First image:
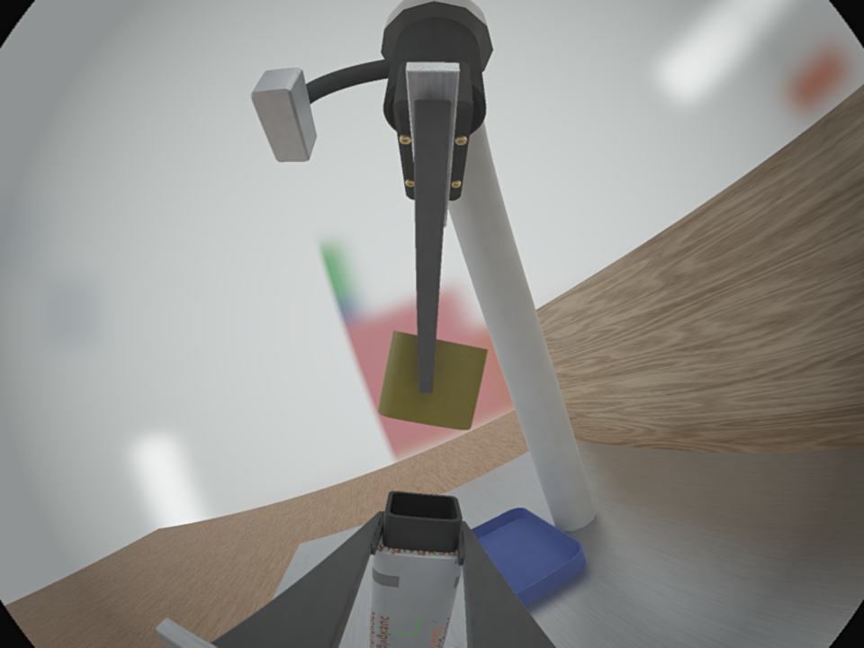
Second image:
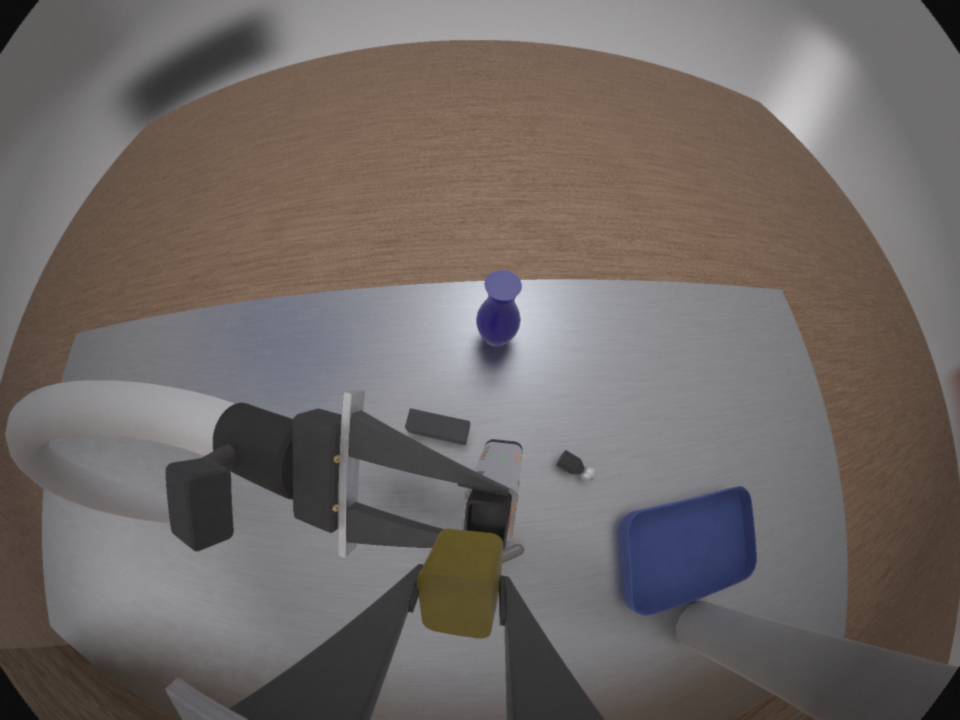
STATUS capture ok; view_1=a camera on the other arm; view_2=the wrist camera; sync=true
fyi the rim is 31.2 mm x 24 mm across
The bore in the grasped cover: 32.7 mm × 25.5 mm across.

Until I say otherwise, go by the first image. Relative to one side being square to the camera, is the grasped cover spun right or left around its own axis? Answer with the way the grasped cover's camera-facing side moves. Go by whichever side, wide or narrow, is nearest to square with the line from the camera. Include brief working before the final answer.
Across its leading end, its midline runs from (378, 406) to (466, 421)
Square to the camera, that would run from (379, 405) to (467, 423)
So it's rolled about 6° right
=> Right
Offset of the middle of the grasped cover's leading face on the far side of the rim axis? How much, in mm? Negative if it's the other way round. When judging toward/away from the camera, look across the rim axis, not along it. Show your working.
The first image: leading end at (423, 414), rim at (423, 505)
The second image: leading end at (470, 561), rim at (486, 526)
Let g be the gap along the axis, d the offset away from the first image's camera, and s the offset to the right in the first image
s ≈ -4.4 mm
In the first image it looks 34.9 mm out along the axis: 0.88 g + 0.48 d + 0.01 s = 34.9
In the second image it looks -2.6 mm across the axis (right is positive): 1.0 d + 0.08 s = -2.6
Solving: g = 40.9 mm, d = -2.2 mm
=> -2.2
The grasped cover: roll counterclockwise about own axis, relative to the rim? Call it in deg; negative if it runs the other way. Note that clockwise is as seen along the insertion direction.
4
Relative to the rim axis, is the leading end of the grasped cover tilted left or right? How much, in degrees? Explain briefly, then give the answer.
Leading end at (423, 414)
20 mm back along its center line: (433, 364)
If it were straight, that would be at (428, 363)
The difference has a component of 4.8 px right
At about 2.62 px/mm, that's 4.8 / 2.62 = 1.8 mm
Its rear end leans asin(1.8 / 20) = 5° that way, so its leading end points left
=> Left, 5°
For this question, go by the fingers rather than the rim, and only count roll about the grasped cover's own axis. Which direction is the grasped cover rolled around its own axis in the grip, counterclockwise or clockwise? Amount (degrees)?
Counterclockwise, 7°
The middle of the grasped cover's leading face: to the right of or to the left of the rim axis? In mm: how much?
Left, 4.4 mm
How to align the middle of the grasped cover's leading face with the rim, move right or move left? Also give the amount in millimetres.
Right, 4.4 mm
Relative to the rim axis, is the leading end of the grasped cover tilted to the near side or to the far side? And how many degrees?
Far side, 1°
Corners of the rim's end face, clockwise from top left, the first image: (389, 489), (457, 495), (463, 521), (383, 515)
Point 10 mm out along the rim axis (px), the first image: (426, 485)
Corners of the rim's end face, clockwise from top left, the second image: (466, 499), (511, 504), (504, 552), (462, 546)
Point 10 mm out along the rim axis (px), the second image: (483, 535)
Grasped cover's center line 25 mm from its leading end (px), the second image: (457, 600)
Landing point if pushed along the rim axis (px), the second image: (483, 519)
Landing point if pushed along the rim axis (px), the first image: (412, 506)
